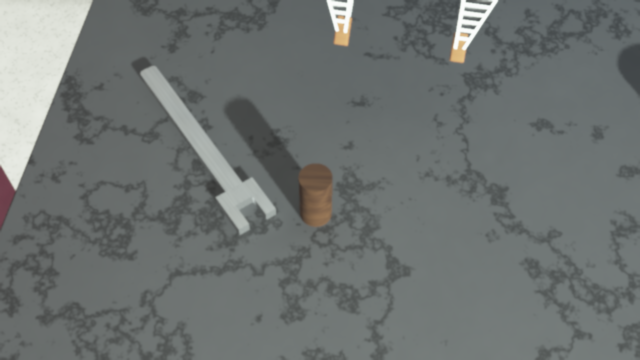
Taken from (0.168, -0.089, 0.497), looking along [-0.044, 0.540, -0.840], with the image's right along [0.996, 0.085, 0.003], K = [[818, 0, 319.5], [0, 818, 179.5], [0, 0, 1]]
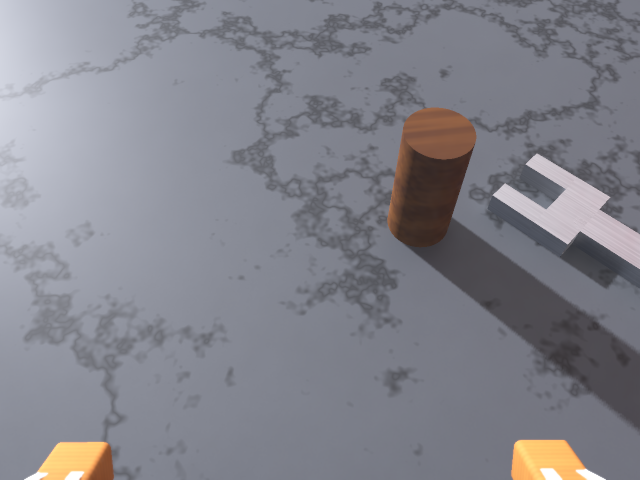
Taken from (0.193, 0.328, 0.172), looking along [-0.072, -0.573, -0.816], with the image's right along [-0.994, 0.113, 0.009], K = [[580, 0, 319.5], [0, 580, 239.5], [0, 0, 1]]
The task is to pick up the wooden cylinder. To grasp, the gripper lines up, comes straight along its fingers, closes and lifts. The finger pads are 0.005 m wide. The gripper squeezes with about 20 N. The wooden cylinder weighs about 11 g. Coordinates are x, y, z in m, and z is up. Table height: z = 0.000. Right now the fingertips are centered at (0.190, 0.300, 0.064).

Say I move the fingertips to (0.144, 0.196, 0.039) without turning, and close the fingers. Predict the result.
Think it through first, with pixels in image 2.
Open fingertips: (309, 132) and (531, 133)
Their height above the table: 0.039 m
Way in: clear.
The fingers overlap it by 0.014 m from their tips.
Width at the pads: 0.022 m
Once gripped, the pads press on it head-on.
Weight: about 11 g
Center of mass: (427, 181)
The pads can hold that.
Answer: It's held firmly, and lifts cleanly.

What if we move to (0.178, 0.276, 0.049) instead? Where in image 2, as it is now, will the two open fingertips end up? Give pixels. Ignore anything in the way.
(195, 362) and (513, 361)
